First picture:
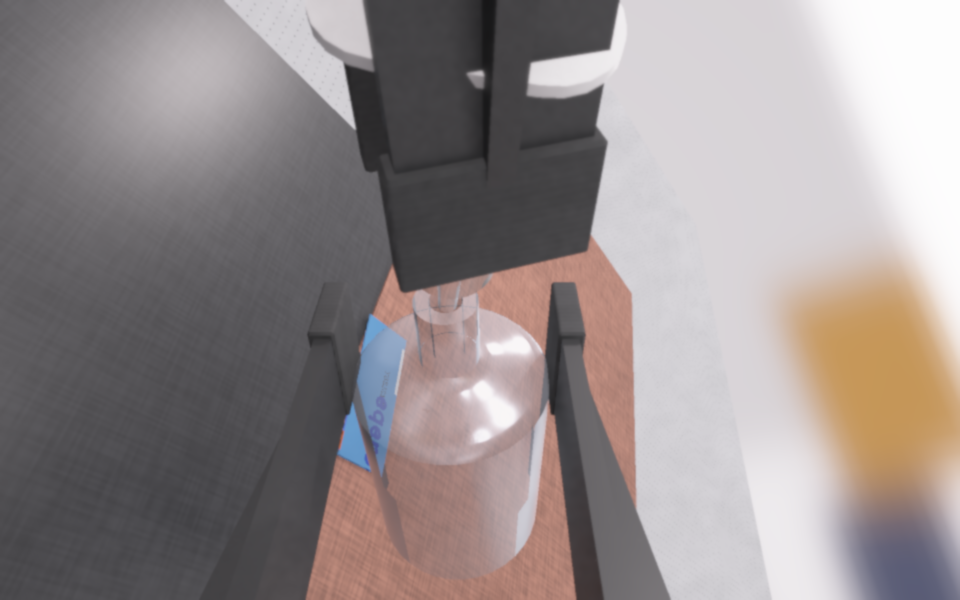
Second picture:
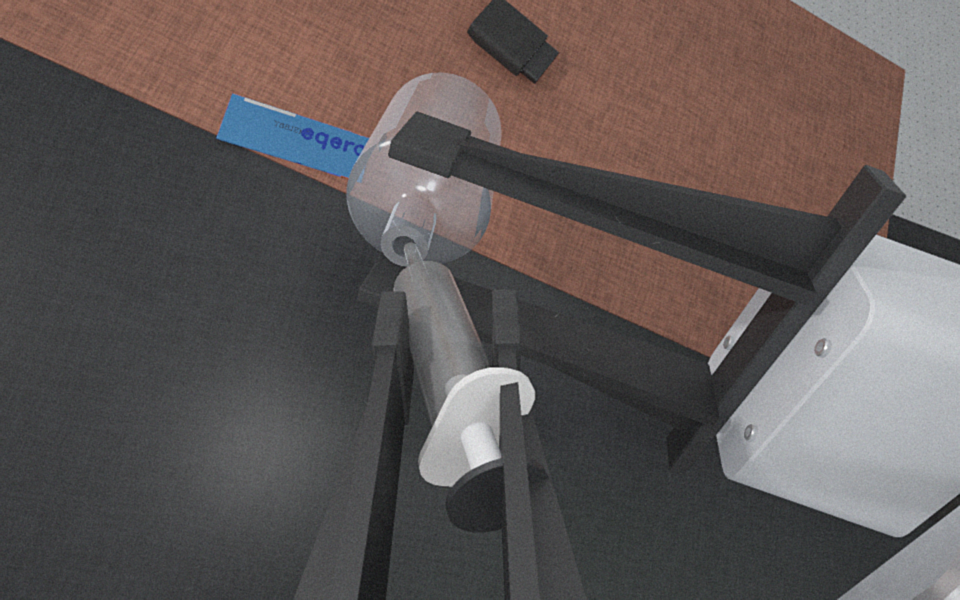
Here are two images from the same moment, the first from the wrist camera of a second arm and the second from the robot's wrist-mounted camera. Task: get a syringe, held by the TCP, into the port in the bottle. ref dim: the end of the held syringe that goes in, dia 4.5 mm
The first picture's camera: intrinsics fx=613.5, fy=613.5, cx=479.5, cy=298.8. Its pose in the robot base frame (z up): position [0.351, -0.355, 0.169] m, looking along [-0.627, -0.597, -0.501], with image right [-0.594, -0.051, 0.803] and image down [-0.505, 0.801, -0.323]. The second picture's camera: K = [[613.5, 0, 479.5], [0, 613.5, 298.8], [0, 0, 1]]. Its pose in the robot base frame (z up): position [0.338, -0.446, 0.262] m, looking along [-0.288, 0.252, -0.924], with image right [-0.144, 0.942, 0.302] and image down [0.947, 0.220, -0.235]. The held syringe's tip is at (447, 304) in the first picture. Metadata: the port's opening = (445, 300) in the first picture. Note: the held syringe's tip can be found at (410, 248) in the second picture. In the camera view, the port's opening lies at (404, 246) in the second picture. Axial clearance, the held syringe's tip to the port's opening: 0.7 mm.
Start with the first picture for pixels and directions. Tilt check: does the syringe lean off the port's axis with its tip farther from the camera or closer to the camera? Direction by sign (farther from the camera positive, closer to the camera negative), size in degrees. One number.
20
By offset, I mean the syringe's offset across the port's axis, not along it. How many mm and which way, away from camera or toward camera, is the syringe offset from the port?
1.8 mm toward the camera.
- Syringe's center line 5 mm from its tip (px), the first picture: (448, 293)
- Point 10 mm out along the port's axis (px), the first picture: (442, 262)
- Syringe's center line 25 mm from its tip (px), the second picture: (429, 301)
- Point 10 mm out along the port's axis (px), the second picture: (397, 266)
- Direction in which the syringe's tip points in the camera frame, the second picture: [-0.27, -0.58, 0.76]
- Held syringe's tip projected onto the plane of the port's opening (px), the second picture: (410, 246)
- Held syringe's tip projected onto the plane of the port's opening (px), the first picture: (447, 306)
